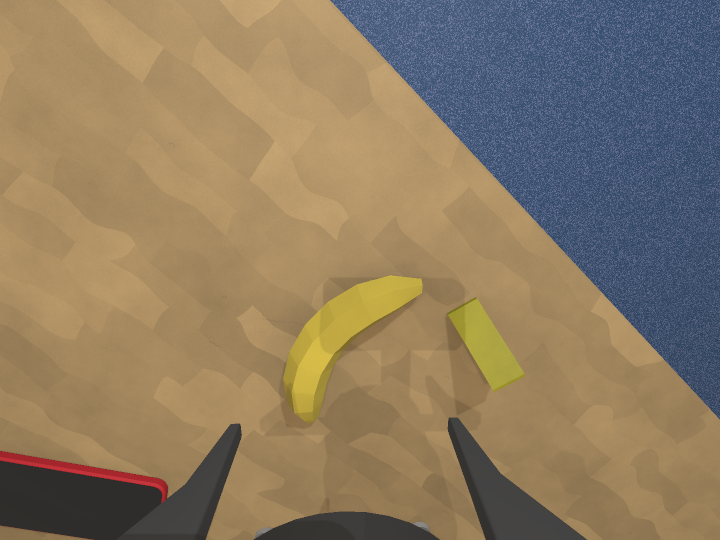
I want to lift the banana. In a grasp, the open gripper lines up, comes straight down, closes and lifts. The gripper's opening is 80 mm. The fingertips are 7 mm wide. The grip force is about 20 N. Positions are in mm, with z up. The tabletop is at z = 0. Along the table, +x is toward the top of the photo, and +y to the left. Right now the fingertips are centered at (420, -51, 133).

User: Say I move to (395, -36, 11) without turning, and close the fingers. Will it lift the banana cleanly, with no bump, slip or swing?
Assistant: Yes.
